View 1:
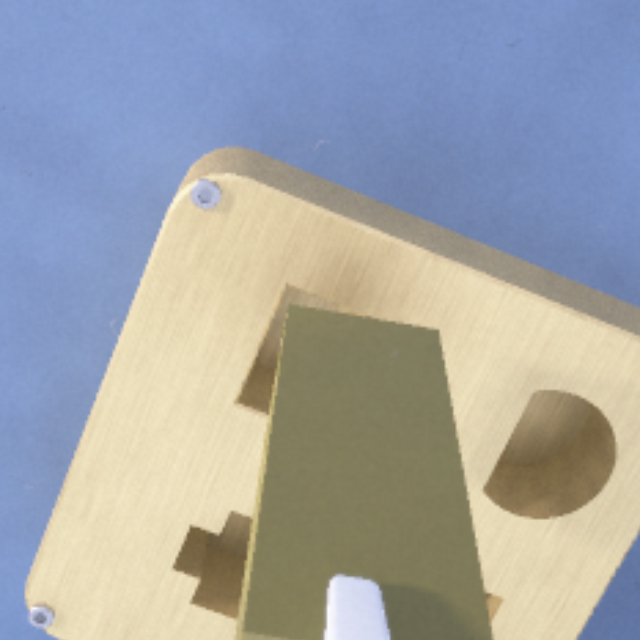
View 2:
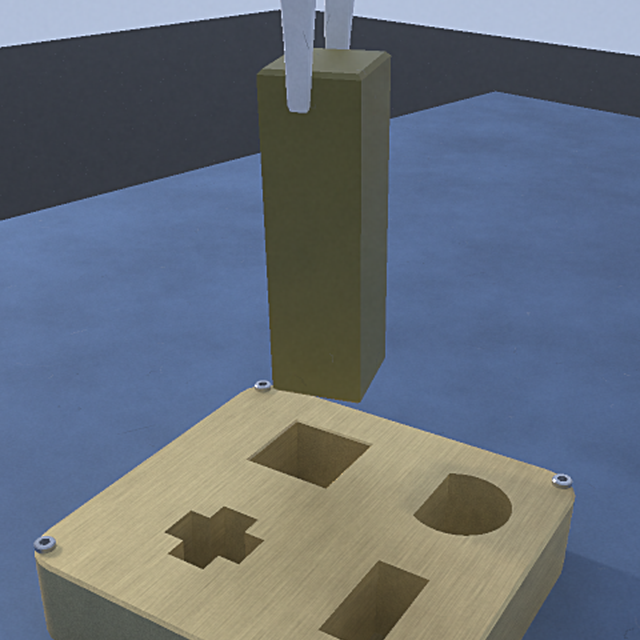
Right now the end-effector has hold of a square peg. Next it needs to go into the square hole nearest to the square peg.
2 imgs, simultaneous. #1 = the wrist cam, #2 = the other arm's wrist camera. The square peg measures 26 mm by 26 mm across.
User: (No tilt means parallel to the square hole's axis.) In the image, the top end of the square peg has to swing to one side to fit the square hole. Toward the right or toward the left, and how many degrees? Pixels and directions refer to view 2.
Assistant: Toward the right, 1.8°
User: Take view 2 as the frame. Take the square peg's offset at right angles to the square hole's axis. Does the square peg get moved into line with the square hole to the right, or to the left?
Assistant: left
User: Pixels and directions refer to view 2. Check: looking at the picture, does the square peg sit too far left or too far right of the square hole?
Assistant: Too far right
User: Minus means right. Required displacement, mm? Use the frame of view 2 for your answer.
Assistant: 5.5 mm
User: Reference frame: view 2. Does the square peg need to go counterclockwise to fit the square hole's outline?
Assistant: No
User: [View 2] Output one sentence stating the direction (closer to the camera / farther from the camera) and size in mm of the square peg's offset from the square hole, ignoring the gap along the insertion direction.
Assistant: The square peg is 6.4 mm farther from the camera.
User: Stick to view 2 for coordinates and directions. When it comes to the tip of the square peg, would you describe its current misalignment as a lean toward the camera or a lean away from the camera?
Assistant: Away
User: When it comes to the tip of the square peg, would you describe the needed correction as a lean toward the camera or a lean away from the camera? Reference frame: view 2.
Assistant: Toward
